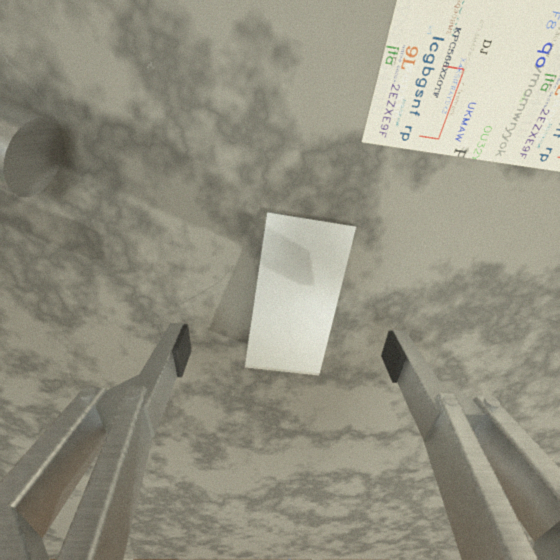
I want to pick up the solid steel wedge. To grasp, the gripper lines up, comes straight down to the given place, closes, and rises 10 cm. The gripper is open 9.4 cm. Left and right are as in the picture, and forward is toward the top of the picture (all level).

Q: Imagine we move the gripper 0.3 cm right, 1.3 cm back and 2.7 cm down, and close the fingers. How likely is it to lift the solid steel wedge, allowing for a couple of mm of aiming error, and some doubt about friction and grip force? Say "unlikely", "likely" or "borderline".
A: borderline

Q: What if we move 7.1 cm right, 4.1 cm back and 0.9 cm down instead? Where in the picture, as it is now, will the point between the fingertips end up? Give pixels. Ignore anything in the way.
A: [407, 381]

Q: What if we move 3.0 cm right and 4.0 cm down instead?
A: [336, 294]
